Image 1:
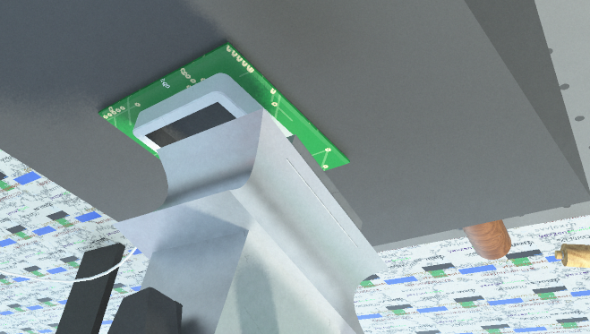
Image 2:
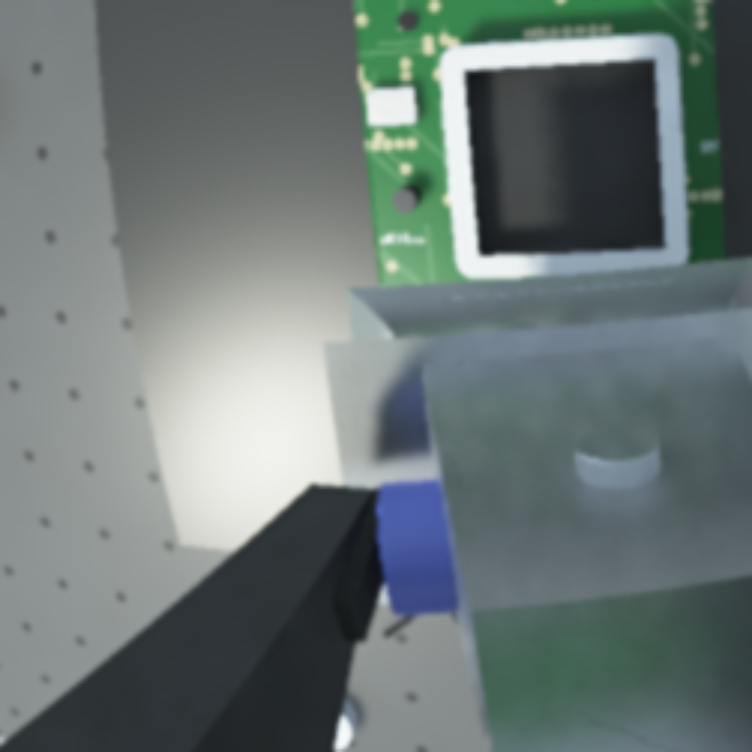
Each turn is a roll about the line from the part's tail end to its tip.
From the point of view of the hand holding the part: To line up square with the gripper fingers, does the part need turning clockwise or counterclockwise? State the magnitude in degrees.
clockwise, 2.4°
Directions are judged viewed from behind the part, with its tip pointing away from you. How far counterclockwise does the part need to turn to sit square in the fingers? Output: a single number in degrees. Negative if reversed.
-2.4
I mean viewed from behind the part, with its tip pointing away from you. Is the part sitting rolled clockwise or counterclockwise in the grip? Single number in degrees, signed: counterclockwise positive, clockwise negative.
2.4
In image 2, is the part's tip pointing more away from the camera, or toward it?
away
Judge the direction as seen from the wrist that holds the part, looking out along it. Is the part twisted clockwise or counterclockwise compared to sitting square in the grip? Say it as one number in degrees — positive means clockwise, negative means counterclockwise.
-2.4
